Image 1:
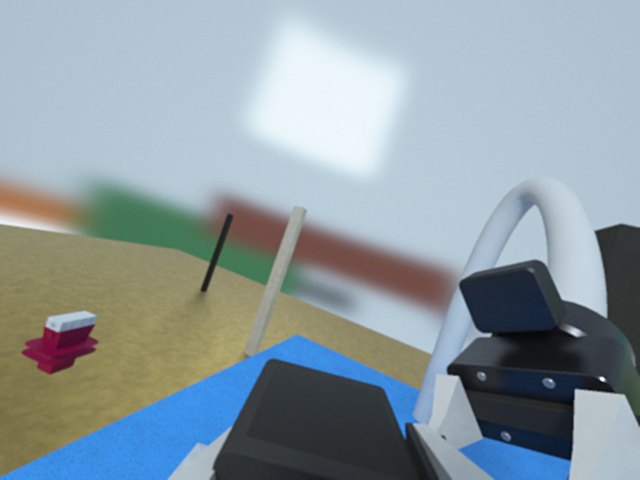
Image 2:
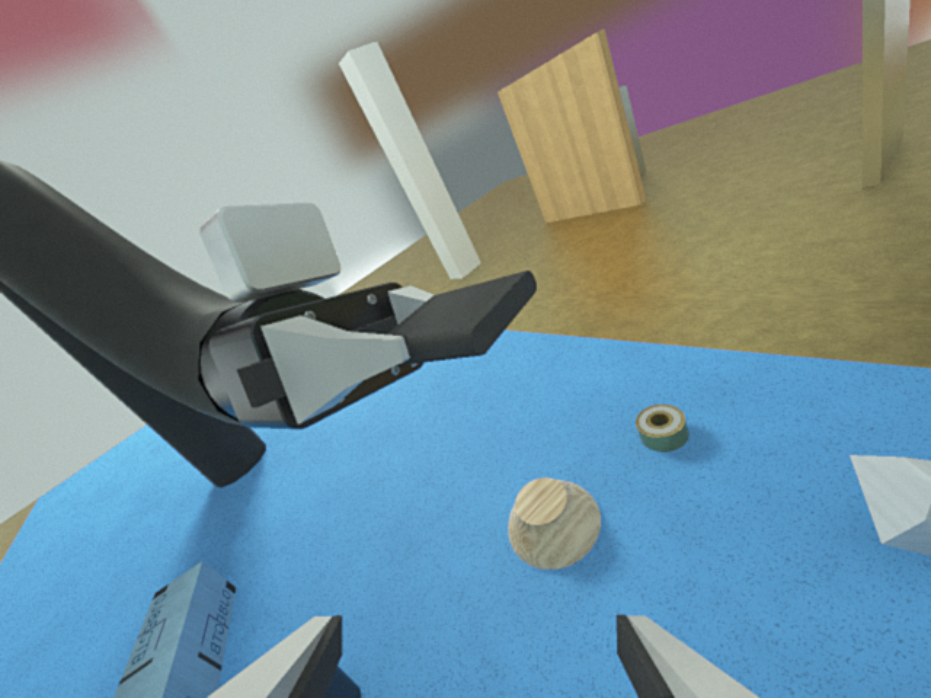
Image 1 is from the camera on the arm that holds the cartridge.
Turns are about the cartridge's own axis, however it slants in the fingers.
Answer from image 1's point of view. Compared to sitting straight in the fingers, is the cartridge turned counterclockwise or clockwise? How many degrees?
Clockwise, 15°
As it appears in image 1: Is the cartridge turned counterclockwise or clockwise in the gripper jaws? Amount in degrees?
Clockwise, 15°
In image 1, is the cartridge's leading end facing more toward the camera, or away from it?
Away
